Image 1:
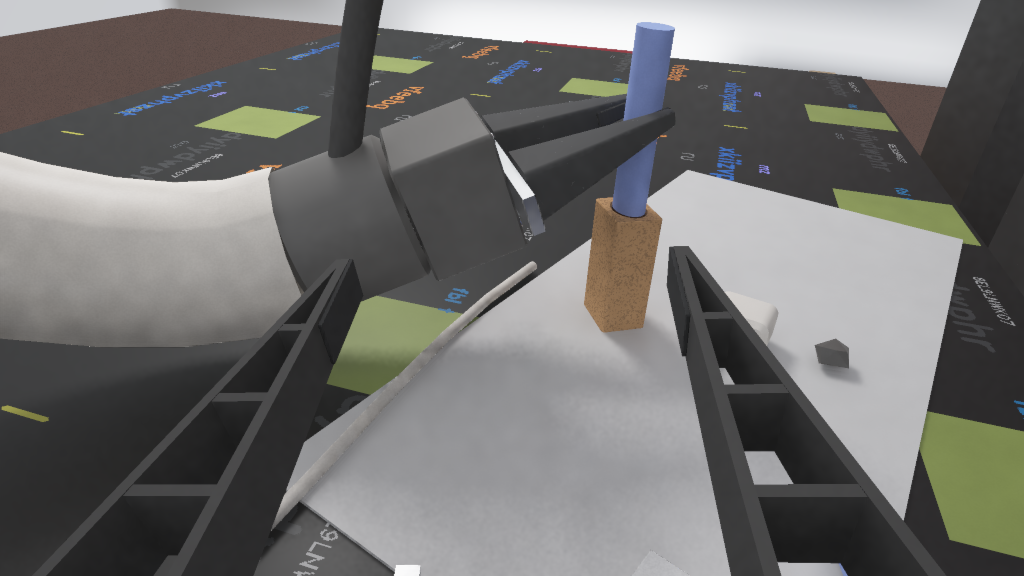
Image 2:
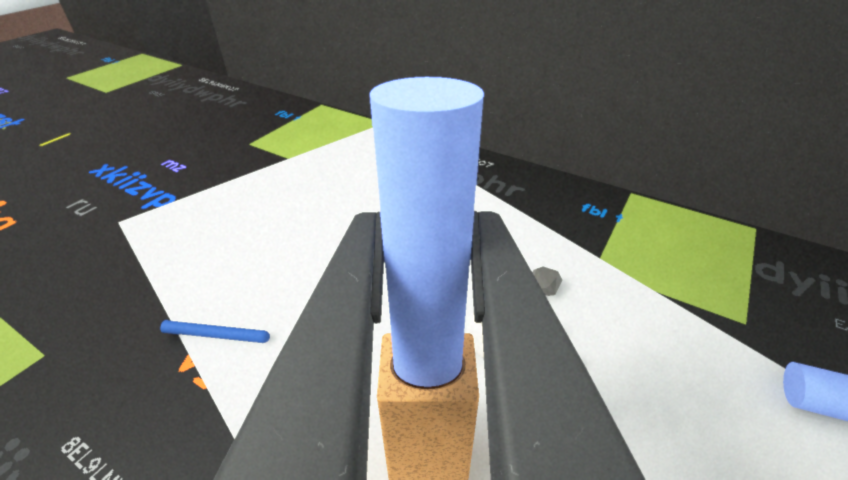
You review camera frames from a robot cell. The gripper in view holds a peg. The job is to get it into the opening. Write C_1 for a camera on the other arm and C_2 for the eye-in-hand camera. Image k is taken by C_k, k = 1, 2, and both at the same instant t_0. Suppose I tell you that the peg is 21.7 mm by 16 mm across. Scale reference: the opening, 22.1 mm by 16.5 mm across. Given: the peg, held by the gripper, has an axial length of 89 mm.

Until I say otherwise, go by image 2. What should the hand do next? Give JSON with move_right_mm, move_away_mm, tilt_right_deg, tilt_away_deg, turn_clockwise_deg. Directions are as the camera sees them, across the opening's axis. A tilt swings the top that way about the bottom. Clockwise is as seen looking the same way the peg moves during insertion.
{"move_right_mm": 0.0, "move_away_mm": 0.0, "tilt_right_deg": 0, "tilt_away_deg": 0, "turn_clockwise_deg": 0}
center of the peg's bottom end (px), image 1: (628, 208)
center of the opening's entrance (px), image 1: (628, 208)
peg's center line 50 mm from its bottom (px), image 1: (642, 112)
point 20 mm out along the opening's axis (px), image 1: (633, 171)
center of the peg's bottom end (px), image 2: (427, 363)
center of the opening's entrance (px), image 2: (427, 364)
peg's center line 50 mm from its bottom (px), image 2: (427, 245)
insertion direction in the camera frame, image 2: [0.01, 0.76, 0.65]
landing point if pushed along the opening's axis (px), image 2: (427, 364)
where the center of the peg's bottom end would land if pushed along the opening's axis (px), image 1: (628, 208)
